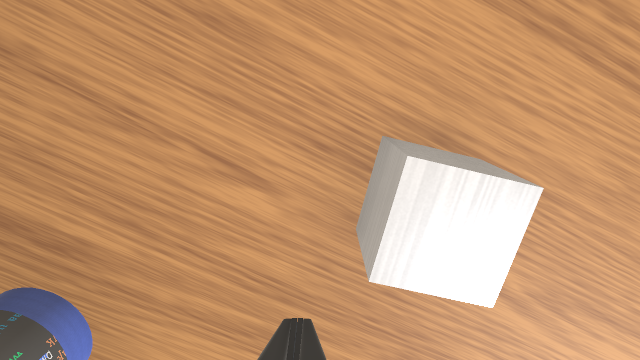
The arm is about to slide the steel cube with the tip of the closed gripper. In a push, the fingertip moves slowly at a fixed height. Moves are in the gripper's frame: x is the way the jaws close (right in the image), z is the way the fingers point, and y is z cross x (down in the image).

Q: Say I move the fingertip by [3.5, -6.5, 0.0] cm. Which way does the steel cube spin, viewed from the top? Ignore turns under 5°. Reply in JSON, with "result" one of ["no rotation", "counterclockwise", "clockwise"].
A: {"result": "clockwise"}
